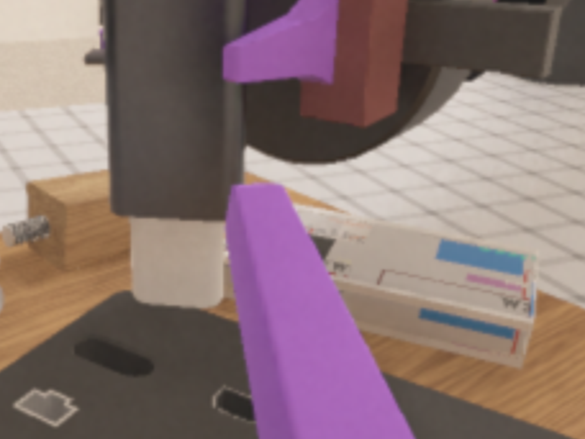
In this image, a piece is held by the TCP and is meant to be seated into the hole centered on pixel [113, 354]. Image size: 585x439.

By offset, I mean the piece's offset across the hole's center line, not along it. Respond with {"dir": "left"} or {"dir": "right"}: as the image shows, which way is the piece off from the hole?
{"dir": "right"}

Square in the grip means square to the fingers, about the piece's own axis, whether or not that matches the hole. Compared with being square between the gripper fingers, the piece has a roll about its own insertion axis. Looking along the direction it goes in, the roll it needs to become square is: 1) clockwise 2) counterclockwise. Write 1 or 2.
1

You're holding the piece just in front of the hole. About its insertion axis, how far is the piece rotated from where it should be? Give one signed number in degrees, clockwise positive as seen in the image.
-21°

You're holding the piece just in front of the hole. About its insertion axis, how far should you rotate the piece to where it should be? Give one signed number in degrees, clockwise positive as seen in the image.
+21°

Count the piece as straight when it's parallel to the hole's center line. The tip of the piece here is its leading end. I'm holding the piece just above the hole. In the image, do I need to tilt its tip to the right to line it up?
No

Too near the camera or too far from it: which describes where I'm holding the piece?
Too near the camera.
